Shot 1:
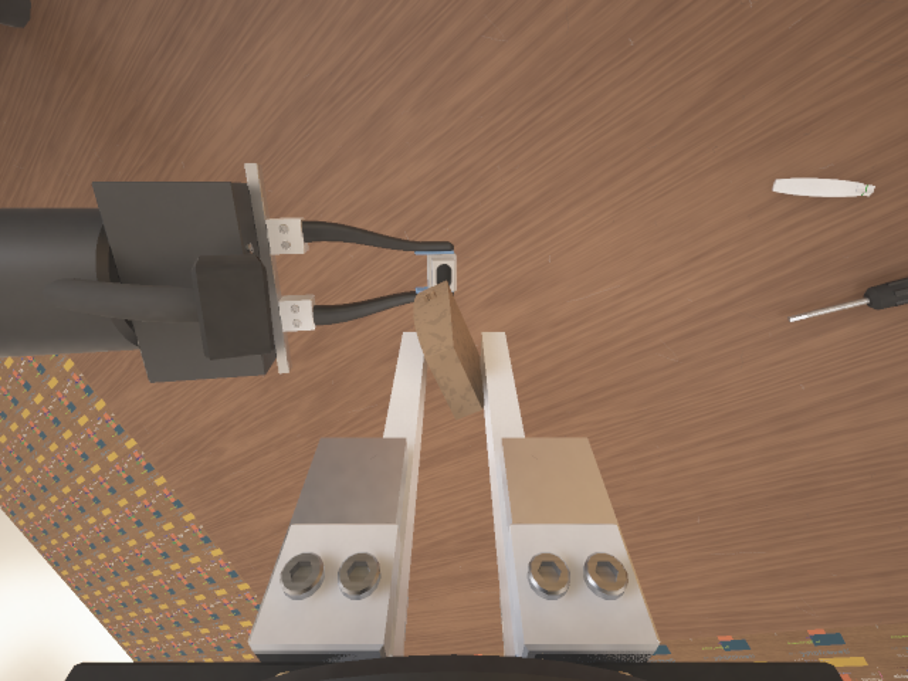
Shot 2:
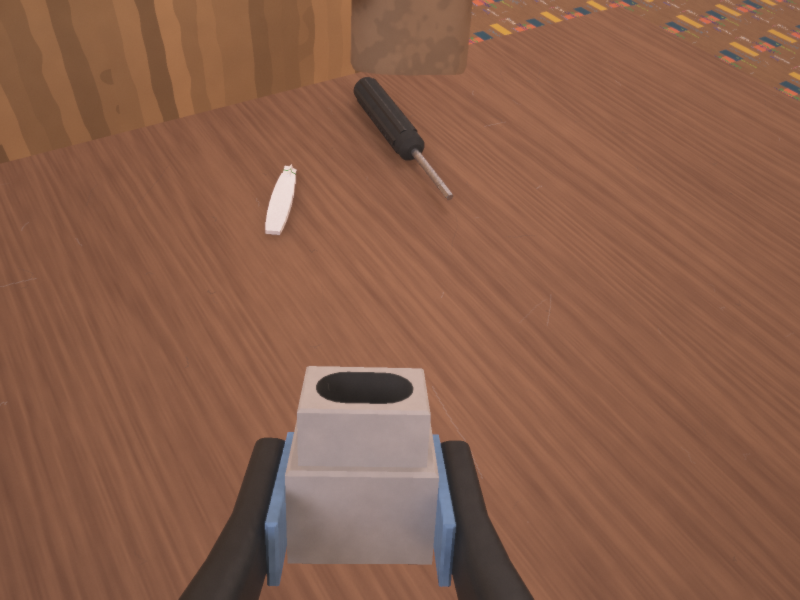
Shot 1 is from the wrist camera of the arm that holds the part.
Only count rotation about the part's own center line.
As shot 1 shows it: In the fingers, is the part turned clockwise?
No
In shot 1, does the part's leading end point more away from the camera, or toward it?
Away
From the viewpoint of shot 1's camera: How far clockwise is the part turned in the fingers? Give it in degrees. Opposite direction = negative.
-23
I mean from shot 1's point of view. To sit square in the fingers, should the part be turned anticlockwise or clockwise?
Clockwise
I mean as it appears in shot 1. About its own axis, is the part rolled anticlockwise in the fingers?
Yes
